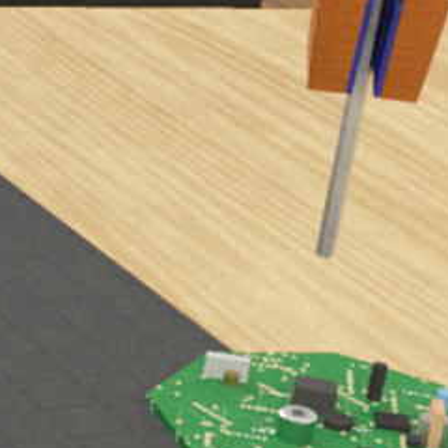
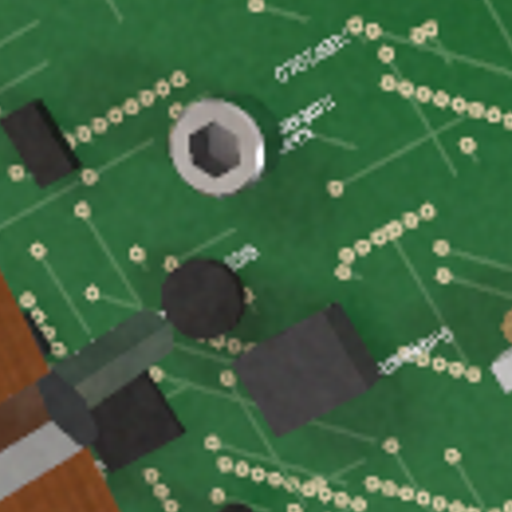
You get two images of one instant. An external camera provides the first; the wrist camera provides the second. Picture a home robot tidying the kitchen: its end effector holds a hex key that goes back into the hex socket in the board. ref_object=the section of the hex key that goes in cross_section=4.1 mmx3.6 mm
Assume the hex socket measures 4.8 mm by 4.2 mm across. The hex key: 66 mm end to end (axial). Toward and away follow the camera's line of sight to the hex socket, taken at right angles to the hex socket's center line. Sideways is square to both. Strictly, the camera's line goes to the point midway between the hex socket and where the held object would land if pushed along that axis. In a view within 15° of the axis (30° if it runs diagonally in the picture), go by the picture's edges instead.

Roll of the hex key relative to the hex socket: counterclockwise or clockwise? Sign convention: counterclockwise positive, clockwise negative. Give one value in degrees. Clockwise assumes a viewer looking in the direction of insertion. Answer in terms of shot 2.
+3
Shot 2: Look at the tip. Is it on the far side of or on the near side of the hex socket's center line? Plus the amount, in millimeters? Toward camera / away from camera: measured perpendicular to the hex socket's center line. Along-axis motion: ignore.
0 mm
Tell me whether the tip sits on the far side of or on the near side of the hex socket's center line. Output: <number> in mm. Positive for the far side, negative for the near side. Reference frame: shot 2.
0
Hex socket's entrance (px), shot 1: x=298, y=412
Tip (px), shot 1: x=324, y=255
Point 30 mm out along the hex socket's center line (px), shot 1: x=324, y=283
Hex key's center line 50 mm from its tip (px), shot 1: x=370, y=25
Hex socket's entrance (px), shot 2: x=214, y=149
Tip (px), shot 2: x=149, y=335
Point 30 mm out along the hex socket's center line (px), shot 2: x=86, y=211
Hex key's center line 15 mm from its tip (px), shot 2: x=72, y=386
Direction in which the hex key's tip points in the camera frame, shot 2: [0.07, -0.29, 0.95]
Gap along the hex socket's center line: 33 mm
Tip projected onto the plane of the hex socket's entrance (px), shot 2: x=278, y=249
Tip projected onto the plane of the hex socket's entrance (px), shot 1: x=297, y=395
